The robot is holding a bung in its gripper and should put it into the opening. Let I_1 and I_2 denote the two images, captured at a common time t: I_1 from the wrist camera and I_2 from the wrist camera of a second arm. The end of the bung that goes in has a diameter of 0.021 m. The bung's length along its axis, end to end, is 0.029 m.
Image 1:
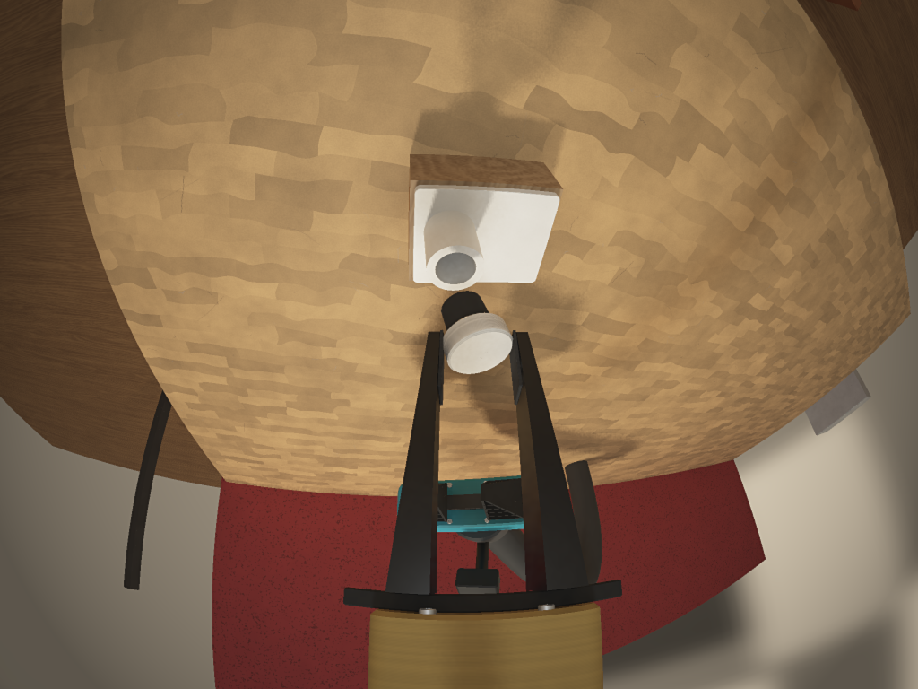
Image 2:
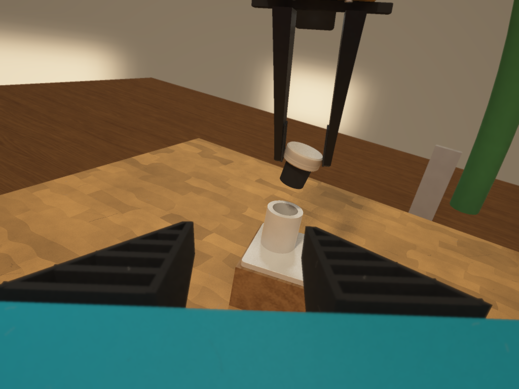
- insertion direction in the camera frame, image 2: [-0.17, 0.89, 0.43]
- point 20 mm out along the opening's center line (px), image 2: (290, 187)
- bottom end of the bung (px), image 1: (461, 306)
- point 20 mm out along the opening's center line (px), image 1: (460, 295)
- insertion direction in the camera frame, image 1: [-0.11, -0.78, 0.62]
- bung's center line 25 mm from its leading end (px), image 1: (478, 347)

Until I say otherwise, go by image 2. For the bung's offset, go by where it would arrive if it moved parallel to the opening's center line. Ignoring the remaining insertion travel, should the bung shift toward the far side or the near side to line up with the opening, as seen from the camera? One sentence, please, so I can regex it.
It should shift toward the far side.
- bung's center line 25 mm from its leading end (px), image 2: (303, 154)
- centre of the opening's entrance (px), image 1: (455, 269)
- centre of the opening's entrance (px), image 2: (285, 209)
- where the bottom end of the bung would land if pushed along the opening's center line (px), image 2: (285, 210)
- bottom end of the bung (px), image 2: (291, 182)
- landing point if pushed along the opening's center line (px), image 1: (455, 271)
